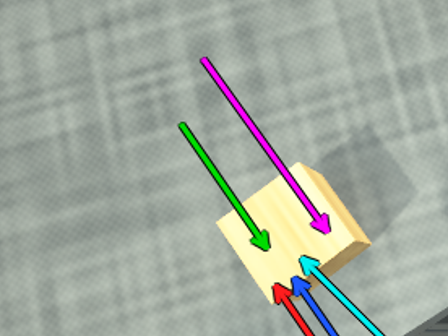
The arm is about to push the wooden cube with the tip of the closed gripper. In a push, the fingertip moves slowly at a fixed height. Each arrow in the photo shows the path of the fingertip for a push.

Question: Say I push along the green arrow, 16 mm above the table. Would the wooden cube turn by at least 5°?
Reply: Yes
